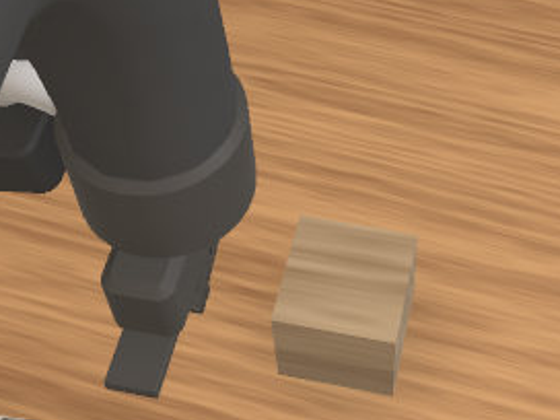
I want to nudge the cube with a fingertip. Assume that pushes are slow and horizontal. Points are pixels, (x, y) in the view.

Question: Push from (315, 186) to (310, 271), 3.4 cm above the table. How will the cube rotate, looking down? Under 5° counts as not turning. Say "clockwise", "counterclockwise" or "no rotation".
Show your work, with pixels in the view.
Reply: In the view, it goes mostly down.
The center of mass is at (346, 306). Projected to the push's height, it's at (346, 294).
The push's line passes left of the center of mass.
Pushing down, left of the center of mass, turns it counterclockwise.
Answer: counterclockwise
